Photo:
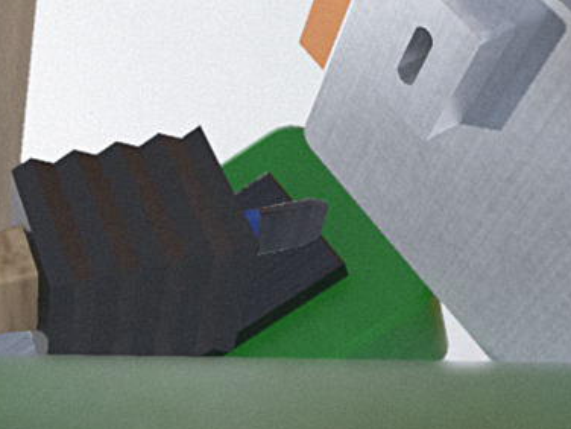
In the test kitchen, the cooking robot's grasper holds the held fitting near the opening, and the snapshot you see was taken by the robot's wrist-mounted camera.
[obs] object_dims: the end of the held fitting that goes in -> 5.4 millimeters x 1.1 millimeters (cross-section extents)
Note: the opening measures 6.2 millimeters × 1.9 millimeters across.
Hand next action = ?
Swing the held fitting's rear end 15 degrees toward the bottom of the picture and 5 degrees toward the viewer, pivoting on its tip. Turn it 9 degrees clockwise, as seen from its rear end. Move the held fitting 8 mm toward the top of the picture and 9 mm toward the viewer. Then guide it straight in.
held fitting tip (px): [321, 219]
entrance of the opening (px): [414, 56]
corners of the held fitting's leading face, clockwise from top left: [324, 198], [328, 207], [318, 239], [314, 231]
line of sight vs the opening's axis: 56 degrees
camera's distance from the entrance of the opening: 9.8 cm
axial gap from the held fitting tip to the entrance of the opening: 8 mm
